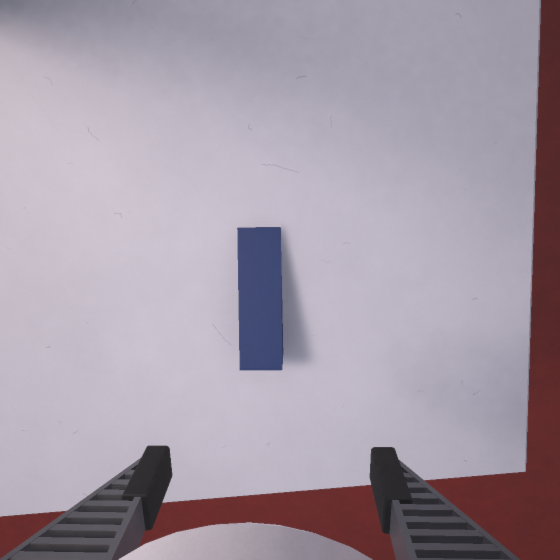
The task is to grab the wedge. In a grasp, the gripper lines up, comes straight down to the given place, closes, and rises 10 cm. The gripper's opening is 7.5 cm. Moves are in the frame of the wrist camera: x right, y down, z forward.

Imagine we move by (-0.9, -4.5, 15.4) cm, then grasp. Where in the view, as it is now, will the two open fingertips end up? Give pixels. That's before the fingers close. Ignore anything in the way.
(211, 312) and (313, 312)

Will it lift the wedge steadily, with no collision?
Yes

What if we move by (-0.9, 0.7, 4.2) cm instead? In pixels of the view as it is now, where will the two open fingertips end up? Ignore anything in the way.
(175, 438) and (333, 439)

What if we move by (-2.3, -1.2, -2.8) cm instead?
(76, 461) and (315, 463)

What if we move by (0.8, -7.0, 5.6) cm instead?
(215, 278) and (362, 277)

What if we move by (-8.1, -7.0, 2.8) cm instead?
(5, 278) and (172, 276)

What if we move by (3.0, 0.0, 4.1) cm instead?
(255, 424) and (414, 425)

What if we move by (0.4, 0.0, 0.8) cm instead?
(185, 452) and (374, 454)

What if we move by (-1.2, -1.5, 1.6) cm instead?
(151, 409) and (331, 410)
